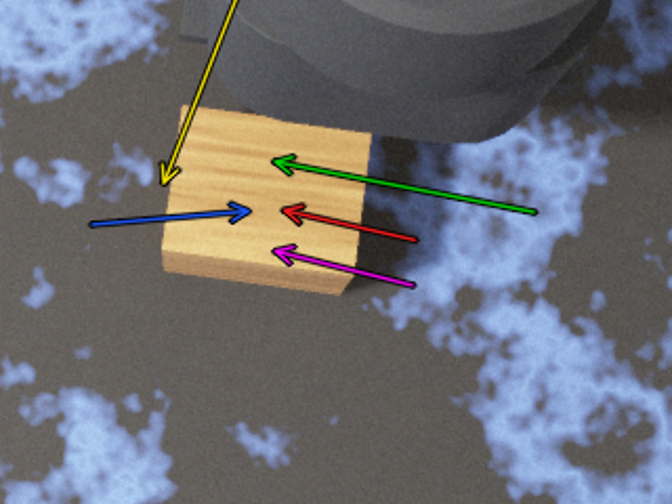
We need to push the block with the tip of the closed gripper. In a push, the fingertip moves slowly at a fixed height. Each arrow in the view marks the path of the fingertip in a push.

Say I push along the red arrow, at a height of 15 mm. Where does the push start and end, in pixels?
From (415, 240) to (284, 210)

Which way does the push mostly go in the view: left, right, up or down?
left

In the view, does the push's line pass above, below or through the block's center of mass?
Through it

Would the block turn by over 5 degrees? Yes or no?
No
